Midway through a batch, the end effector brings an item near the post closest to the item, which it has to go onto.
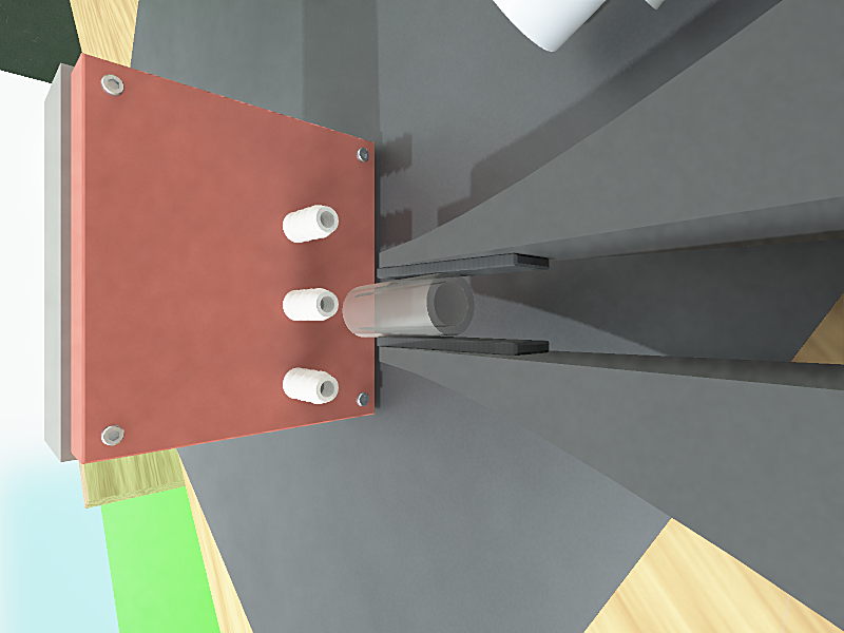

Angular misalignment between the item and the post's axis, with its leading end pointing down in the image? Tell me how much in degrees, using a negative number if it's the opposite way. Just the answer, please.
3
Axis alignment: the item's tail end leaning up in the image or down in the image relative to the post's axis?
up
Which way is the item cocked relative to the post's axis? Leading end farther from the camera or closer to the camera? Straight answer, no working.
farther
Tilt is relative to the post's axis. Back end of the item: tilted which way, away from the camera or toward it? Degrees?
Toward the camera, 4°
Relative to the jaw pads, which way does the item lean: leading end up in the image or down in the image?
down
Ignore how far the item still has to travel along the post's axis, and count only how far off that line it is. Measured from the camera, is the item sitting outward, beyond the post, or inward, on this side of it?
Outward
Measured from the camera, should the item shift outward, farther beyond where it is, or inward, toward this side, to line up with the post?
Inward
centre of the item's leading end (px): (364, 311)
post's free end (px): (327, 304)
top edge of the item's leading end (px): (363, 286)
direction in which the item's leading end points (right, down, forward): [-0.63, 0.04, 0.78]
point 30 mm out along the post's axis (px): (404, 301)
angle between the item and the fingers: 5°
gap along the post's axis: 11 mm
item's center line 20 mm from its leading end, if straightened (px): (419, 310)
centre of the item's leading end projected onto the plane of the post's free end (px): (339, 311)
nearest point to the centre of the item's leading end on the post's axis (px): (352, 303)
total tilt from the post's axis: 5°
